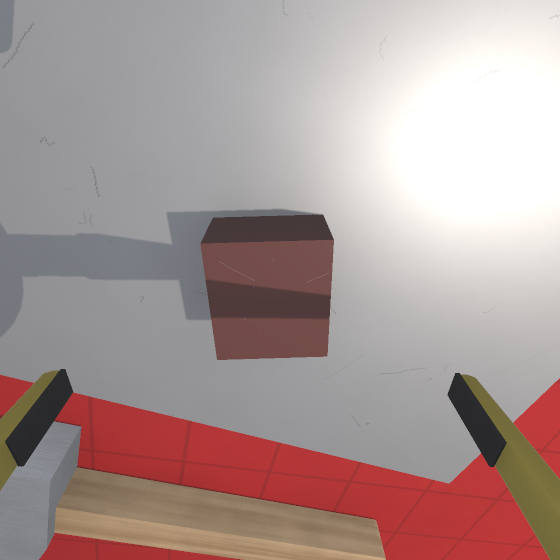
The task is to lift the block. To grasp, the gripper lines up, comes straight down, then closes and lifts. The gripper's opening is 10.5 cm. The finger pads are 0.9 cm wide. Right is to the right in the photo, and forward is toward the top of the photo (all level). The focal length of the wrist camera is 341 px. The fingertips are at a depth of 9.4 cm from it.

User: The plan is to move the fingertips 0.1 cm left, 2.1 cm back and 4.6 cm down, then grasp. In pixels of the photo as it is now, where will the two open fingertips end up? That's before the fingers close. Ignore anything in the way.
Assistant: [140, 335] and [387, 339]

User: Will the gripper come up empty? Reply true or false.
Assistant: false

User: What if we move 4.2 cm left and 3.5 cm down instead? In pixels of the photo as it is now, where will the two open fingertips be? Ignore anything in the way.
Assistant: [3, 310] and [295, 315]

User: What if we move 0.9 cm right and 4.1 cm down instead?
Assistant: [151, 299] and [425, 304]

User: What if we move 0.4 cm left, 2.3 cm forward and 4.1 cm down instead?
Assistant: [102, 244] and [402, 250]
